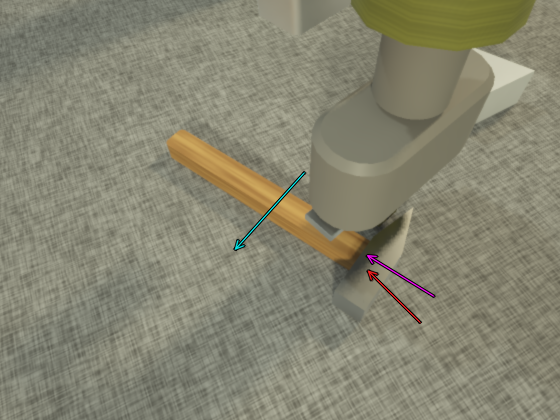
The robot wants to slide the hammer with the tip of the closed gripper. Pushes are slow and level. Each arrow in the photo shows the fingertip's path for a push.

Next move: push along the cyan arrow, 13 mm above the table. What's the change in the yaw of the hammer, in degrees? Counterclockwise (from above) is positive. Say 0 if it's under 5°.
44
